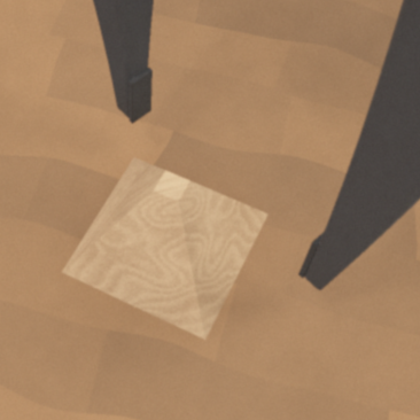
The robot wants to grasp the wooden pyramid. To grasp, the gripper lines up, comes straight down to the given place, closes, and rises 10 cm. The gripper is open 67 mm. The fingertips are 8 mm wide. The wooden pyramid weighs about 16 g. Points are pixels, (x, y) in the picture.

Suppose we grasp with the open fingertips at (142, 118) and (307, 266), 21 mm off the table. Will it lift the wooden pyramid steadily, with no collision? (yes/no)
no
